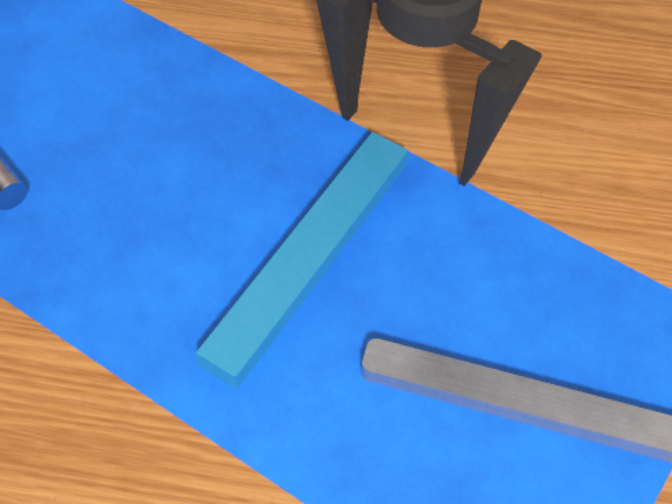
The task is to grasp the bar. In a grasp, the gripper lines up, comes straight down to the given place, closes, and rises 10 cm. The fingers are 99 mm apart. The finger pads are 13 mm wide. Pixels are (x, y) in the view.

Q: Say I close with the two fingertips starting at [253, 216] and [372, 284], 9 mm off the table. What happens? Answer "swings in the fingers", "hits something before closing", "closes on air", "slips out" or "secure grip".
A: secure grip
